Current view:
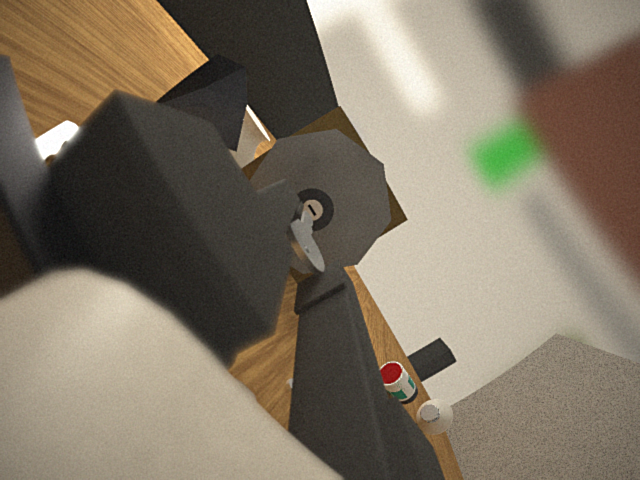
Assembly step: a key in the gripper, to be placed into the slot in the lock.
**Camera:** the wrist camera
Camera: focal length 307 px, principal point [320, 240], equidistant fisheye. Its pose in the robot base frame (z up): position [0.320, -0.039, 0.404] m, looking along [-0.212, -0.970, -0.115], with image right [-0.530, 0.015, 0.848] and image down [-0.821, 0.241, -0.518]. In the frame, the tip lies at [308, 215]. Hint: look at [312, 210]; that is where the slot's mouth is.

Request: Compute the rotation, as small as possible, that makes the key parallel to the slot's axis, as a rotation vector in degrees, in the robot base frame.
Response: [4, 0, -5]
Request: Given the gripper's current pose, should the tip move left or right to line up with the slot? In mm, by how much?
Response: 1.6 mm right
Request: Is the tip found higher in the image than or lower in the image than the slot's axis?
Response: Higher
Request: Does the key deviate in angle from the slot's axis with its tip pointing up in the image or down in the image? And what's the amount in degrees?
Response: 6° up
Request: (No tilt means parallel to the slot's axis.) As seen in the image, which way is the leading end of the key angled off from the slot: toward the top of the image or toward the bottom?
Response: top
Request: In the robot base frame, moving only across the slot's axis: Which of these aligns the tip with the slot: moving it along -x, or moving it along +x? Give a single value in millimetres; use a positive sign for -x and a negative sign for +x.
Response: +3.3
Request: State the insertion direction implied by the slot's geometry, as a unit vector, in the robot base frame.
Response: [0.00, -1.00, 0.00]
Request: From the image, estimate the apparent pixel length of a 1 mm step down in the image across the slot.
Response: 1.4
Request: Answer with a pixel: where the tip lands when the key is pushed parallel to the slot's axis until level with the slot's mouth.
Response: [309, 206]
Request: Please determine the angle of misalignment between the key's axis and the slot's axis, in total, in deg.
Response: 6
